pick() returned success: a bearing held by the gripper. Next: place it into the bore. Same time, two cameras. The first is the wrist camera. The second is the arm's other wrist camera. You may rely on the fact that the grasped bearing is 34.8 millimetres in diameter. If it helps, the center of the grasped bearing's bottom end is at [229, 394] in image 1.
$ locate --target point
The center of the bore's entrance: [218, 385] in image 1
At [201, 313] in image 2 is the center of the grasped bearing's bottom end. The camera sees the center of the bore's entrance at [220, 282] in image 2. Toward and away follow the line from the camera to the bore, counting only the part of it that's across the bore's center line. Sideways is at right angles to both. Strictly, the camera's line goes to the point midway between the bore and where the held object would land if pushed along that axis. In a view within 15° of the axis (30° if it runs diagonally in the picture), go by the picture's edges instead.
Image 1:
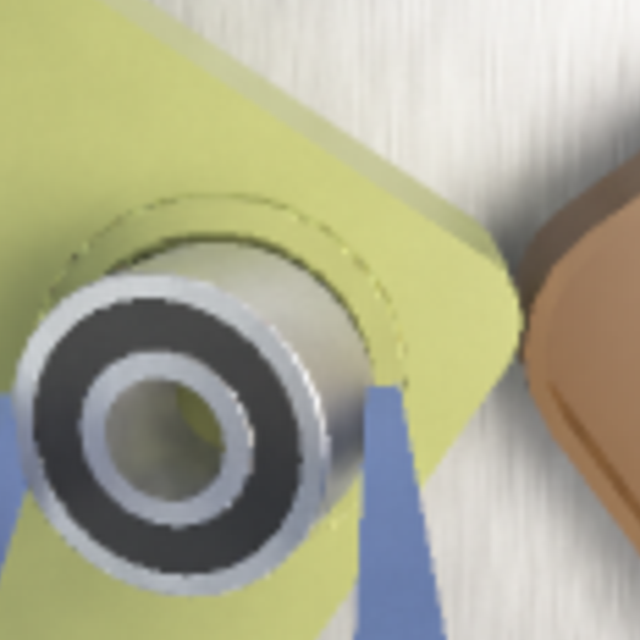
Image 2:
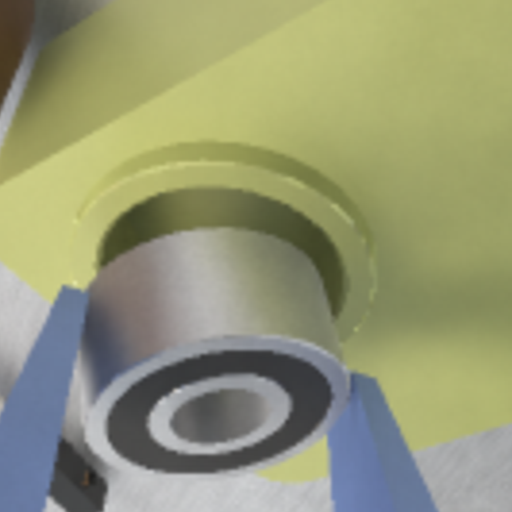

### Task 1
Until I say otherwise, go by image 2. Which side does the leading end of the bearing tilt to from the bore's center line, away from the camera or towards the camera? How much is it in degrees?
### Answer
2° towards
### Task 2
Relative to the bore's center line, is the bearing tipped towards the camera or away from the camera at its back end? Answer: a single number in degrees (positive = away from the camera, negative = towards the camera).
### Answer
2
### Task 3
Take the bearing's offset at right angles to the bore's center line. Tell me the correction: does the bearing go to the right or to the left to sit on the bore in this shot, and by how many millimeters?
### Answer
To the right, 2.1 millimeters
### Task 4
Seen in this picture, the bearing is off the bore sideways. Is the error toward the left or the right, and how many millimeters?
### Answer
Toward the left, 2.1 mm
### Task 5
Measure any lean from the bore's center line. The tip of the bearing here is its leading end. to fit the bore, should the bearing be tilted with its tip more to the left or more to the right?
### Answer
right
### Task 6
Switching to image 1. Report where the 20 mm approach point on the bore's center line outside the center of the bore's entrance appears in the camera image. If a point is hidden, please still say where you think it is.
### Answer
[192, 433]
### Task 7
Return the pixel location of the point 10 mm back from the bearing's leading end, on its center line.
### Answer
[193, 420]
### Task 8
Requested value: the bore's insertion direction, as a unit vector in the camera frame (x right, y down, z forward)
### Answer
[-0.04, -0.26, 0.97]
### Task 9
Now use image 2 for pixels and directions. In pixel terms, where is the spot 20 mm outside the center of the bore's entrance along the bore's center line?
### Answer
[205, 394]
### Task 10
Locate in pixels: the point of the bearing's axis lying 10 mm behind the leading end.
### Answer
[212, 372]
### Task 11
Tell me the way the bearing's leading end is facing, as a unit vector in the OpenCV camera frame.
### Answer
[-0.18, -0.79, 0.59]
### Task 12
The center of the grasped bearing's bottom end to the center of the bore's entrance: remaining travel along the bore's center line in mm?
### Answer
6.3 mm
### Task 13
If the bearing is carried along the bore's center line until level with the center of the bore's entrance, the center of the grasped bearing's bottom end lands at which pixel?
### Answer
[206, 280]
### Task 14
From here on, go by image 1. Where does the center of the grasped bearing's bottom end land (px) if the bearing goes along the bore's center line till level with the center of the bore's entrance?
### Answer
[236, 380]
